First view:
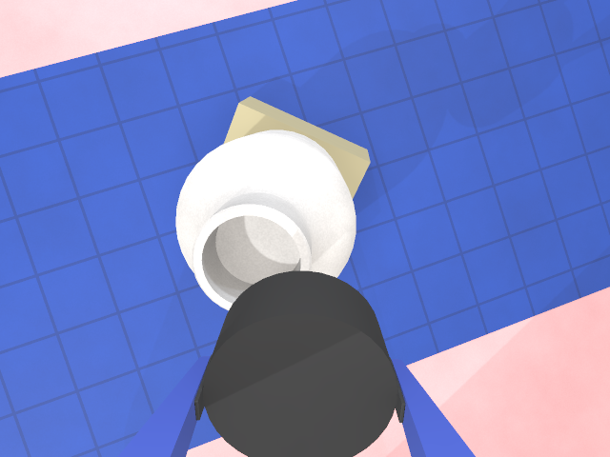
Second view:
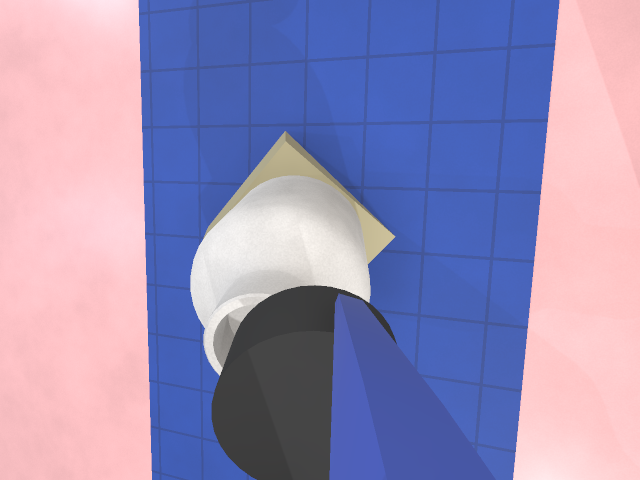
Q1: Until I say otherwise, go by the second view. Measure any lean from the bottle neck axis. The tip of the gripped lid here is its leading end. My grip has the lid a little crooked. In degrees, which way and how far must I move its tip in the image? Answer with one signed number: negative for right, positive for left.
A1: -3°

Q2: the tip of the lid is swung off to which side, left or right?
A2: left

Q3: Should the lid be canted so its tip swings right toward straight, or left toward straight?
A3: Right

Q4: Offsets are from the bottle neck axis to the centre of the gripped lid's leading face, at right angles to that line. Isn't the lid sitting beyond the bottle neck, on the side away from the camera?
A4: No

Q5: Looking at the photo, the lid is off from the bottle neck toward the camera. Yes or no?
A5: Yes

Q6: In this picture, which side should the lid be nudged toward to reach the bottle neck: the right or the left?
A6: It should be nudged toward the left.

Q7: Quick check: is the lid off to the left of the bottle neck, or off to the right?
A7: It's off to the right.

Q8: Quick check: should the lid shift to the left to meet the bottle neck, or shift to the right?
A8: It should shift to the left.
